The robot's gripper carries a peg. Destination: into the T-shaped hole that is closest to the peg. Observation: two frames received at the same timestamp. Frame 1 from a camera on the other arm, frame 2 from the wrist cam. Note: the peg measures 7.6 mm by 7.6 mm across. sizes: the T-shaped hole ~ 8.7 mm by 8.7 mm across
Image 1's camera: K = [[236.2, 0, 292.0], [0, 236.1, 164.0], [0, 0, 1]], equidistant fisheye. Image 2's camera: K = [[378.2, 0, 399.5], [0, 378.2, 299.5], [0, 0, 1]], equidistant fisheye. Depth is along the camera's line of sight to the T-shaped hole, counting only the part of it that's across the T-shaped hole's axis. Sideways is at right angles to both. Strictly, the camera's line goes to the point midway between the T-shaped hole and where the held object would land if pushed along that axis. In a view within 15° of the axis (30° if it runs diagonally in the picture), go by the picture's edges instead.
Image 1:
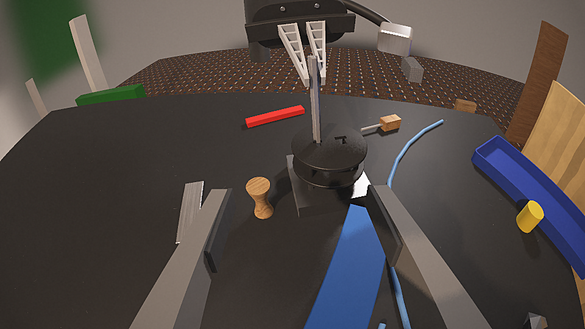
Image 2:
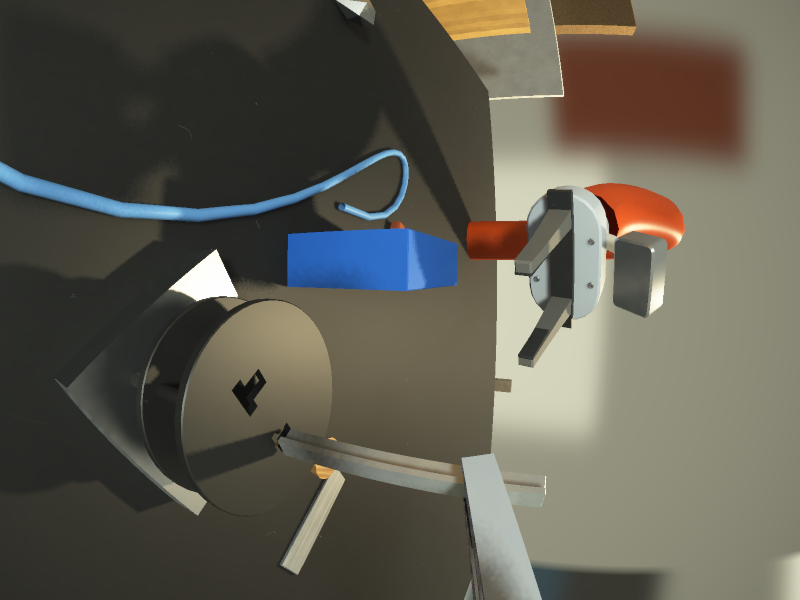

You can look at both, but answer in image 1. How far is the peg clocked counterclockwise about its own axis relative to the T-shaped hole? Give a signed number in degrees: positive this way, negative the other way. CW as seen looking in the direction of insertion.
-6
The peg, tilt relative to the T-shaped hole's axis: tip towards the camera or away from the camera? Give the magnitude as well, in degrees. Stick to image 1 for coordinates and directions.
Away, 3°
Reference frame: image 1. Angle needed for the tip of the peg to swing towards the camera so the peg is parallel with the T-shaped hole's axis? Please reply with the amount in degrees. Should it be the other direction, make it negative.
3
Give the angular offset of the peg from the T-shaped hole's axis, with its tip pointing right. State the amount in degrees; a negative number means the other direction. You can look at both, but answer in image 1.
3
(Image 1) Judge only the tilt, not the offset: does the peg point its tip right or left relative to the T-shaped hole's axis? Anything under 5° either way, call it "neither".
neither
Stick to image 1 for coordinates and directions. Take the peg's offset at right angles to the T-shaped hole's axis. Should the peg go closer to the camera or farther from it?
Closer
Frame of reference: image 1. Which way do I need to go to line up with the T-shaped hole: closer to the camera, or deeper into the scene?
Closer to the camera.
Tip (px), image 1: (317, 140)
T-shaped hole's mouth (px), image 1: (318, 143)
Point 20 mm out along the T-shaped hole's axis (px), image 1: (318, 125)
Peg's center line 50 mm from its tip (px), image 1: (315, 94)
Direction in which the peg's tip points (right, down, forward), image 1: [0.11, 0.71, 0.70]
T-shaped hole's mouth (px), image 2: (283, 435)
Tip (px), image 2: (286, 439)
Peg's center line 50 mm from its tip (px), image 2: (430, 474)
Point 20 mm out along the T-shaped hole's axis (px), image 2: (331, 449)
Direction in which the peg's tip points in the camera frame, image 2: [-0.94, -0.07, 0.32]
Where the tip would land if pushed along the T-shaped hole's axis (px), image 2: (281, 438)
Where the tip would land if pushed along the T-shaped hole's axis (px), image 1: (317, 142)
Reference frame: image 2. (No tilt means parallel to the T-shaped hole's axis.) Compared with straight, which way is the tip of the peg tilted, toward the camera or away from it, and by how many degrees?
Toward the camera, 4°
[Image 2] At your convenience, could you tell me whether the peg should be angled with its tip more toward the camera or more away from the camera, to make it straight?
Away
